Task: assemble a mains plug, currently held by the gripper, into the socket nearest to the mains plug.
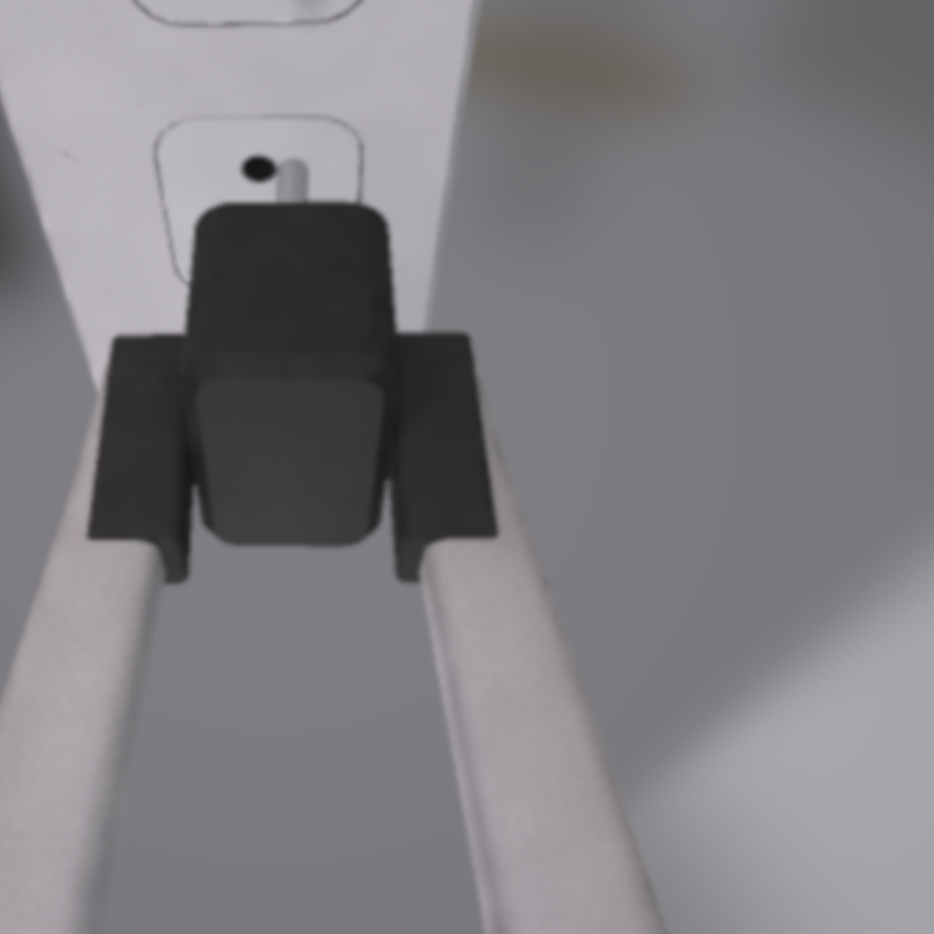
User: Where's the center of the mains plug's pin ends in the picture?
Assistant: (292, 219)
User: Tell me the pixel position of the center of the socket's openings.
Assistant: (262, 214)
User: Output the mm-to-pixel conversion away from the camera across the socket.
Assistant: 4.5
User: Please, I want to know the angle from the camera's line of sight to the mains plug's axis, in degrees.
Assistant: 43 deg
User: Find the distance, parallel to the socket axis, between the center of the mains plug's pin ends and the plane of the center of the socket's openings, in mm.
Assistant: 10 mm
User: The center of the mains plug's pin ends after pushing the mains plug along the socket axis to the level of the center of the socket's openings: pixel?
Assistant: (293, 171)
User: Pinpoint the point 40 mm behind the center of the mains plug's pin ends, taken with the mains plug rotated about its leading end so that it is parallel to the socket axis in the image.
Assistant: (290, 453)
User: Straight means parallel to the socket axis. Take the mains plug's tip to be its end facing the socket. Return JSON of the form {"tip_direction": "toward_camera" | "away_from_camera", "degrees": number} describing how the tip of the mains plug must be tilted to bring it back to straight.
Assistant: {"tip_direction": "toward_camera", "degrees": 2}
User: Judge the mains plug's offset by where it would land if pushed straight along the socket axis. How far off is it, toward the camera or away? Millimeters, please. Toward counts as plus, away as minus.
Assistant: +9 mm
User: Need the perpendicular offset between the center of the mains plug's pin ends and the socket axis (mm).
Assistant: 10 mm
